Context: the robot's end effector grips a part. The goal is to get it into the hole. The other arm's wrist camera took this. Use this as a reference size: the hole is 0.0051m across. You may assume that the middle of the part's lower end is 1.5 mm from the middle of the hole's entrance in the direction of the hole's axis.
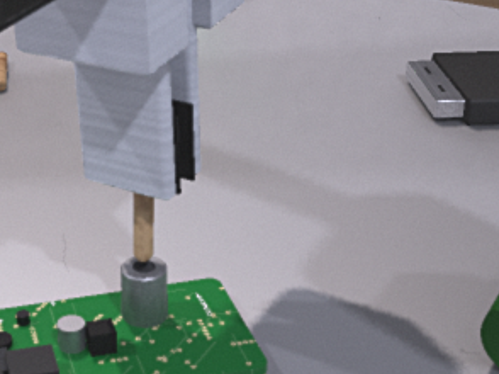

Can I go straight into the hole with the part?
No. Swing the part's top 2.2 degrees towards the camera, pivoting on its lower end. Then guide it straight in.
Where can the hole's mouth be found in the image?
(143, 266)
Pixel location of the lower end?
(143, 260)
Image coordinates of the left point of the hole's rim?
(131, 266)
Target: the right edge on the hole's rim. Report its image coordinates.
(155, 266)
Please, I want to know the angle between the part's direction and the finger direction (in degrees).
6.0
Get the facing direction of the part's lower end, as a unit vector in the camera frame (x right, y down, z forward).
[0.03, 0.91, 0.41]
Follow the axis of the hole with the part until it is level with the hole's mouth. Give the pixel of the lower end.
(143, 266)
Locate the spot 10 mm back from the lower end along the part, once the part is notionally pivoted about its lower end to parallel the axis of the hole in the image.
(142, 219)
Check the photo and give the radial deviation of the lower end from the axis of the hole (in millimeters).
0.2
